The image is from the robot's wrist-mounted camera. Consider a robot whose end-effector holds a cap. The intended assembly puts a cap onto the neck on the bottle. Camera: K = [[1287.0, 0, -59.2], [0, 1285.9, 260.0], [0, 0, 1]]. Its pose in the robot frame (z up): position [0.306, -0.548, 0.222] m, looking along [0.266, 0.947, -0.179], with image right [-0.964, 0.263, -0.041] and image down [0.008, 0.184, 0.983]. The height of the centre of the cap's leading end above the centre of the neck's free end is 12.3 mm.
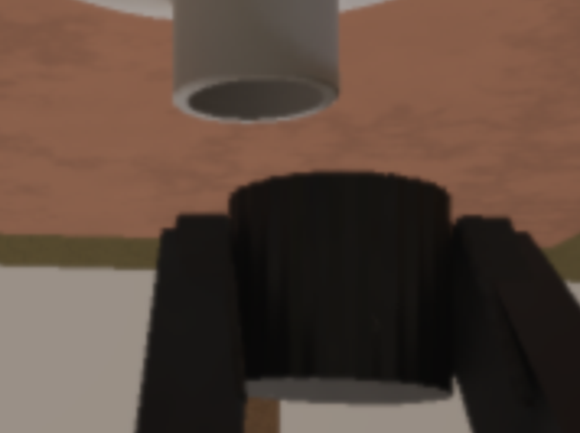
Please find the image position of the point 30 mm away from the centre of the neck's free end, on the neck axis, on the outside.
[255, 366]
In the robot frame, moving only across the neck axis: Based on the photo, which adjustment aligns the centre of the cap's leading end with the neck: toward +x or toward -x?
+x
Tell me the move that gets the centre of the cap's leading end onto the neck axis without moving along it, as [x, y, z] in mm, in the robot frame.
[8.6, 2.5, 0.0]
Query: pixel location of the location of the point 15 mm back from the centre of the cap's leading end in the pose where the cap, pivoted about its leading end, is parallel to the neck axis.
[339, 338]
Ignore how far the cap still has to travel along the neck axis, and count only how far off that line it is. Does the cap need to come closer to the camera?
No.
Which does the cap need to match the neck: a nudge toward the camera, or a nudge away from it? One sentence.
It needs a nudge away from the camera.
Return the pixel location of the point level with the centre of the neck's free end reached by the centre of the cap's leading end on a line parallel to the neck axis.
[335, 90]
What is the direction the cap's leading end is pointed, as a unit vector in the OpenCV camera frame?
[0.07, -0.98, 0.20]
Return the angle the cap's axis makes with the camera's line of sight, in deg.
75
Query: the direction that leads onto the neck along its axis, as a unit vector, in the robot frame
[0.00, 0.00, -1.00]
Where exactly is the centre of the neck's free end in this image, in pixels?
[254, 100]
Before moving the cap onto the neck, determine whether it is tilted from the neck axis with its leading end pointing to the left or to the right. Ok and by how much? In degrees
1° right
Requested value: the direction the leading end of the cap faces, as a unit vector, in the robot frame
[-0.02, 0.03, -1.00]
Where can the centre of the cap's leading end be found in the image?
[337, 199]
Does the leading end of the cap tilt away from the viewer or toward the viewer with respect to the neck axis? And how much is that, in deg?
2° away
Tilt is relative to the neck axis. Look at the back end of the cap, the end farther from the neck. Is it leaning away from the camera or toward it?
Toward it
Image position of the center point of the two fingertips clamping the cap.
[333, 262]
